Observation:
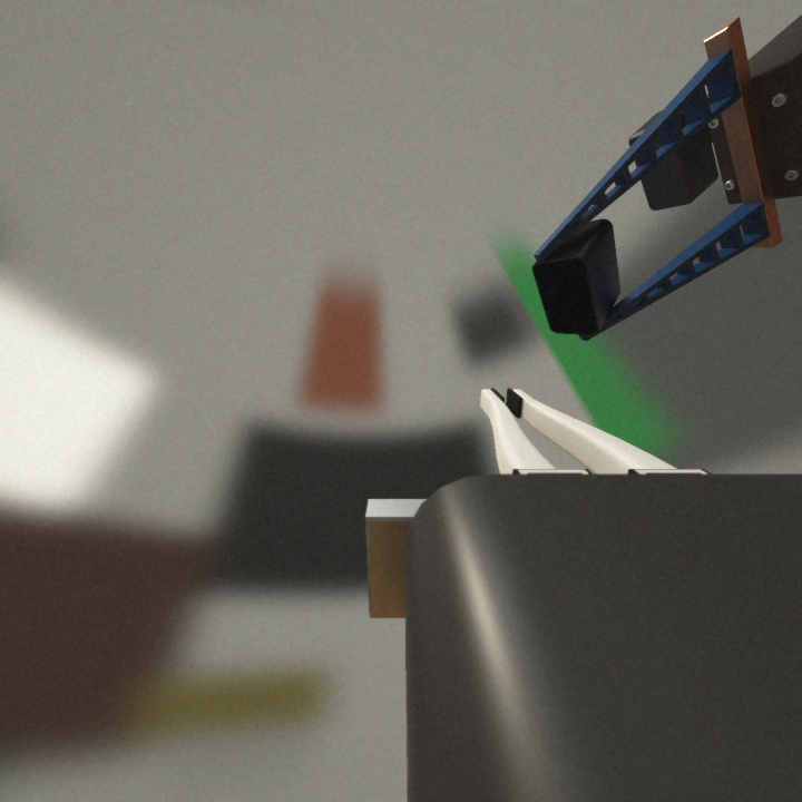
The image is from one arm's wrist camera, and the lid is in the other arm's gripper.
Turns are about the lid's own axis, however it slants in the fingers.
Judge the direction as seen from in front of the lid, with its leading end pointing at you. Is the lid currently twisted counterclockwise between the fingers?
No
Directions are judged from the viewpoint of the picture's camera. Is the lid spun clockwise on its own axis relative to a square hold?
Yes
